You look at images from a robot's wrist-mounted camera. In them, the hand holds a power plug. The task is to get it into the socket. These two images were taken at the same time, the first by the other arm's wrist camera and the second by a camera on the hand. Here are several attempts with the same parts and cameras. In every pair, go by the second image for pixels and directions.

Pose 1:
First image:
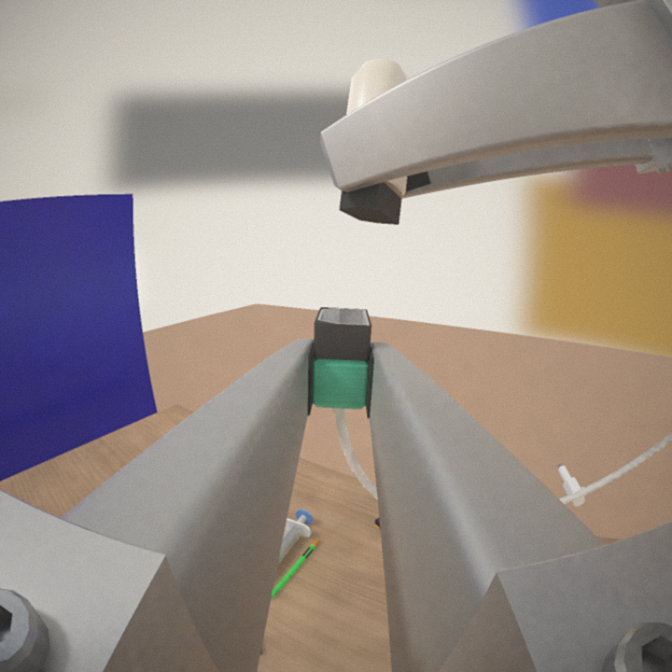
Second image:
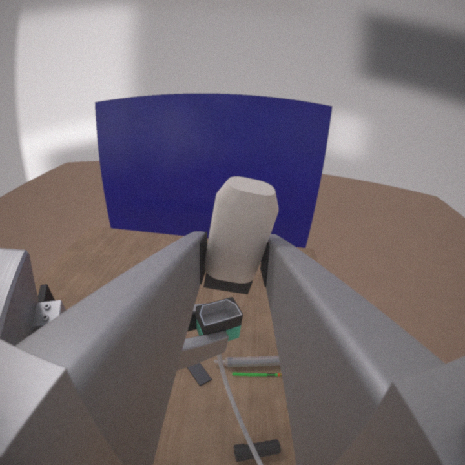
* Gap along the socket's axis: 28 mm

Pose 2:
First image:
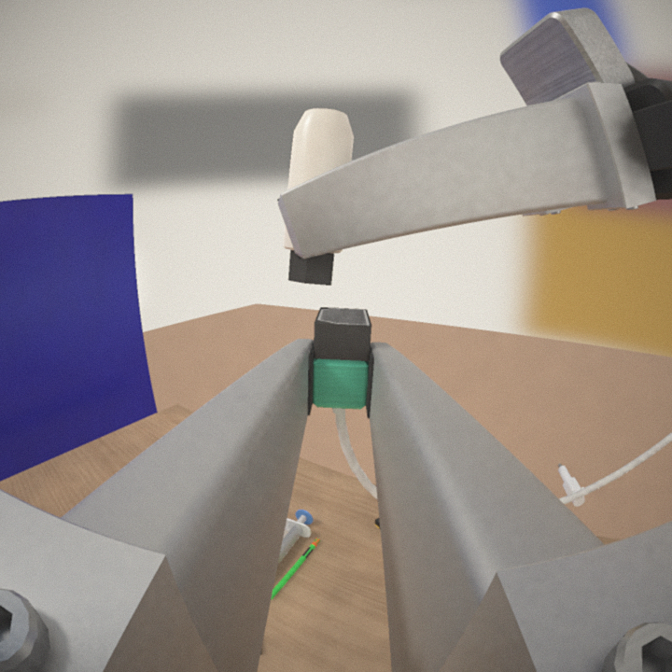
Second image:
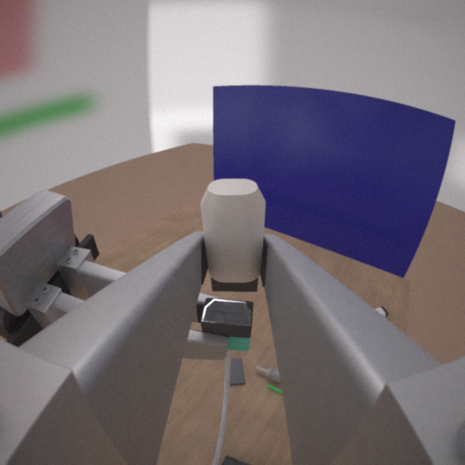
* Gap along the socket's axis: 10 mm

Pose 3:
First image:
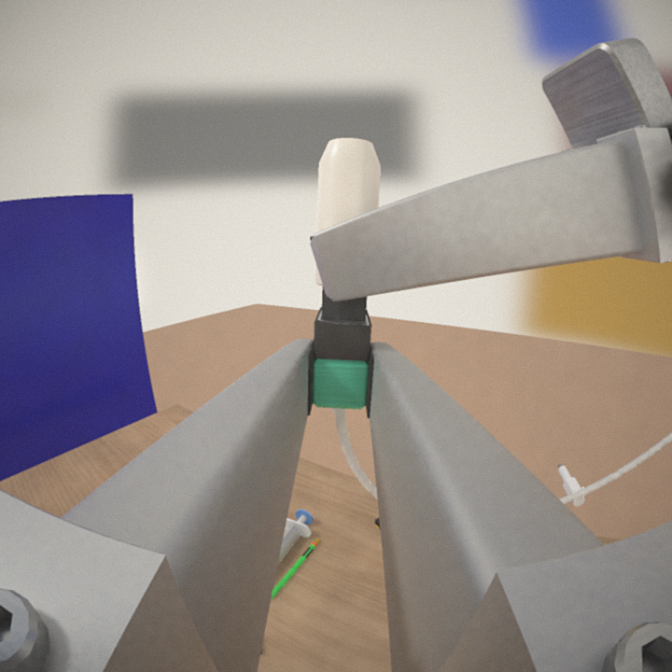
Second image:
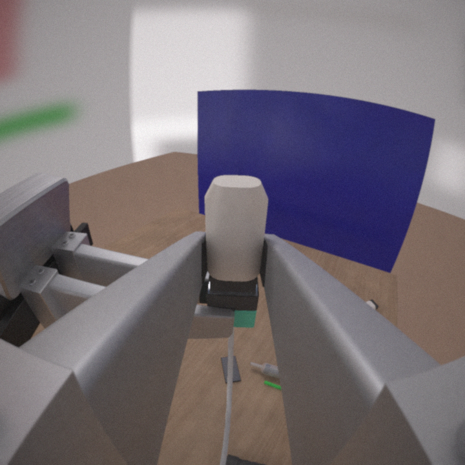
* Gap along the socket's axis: 1 mm
